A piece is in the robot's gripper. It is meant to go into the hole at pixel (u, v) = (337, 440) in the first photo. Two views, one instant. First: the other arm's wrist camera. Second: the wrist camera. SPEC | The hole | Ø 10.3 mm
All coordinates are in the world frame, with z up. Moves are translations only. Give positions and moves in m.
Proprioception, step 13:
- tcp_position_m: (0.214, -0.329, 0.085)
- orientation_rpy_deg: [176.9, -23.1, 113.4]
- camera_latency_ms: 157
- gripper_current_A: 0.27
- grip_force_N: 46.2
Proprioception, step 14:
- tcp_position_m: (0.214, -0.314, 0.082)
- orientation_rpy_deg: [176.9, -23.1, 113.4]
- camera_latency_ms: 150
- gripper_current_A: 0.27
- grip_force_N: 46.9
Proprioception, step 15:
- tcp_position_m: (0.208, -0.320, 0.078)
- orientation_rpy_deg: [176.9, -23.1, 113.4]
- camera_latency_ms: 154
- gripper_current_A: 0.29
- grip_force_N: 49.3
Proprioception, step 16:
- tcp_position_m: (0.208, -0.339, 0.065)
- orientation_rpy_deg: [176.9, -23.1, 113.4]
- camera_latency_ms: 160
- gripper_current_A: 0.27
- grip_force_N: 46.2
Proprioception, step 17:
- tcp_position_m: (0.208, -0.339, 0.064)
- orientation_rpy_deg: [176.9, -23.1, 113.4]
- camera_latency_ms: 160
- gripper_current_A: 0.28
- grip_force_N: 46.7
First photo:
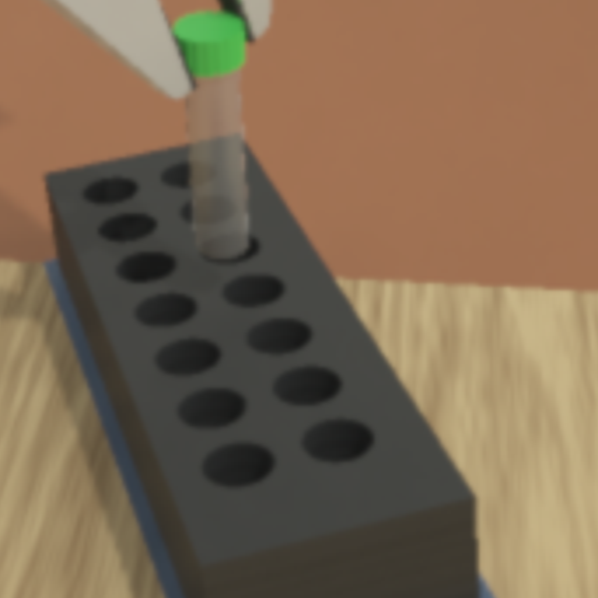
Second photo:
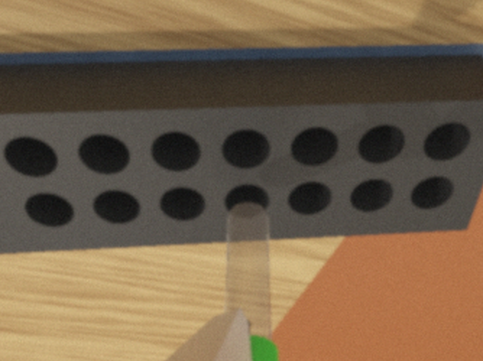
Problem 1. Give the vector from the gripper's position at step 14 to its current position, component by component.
(-0.006, -0.025, -0.018)

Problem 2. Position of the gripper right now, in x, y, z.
(0.208, -0.339, 0.064)

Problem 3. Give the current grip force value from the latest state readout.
46.7 N
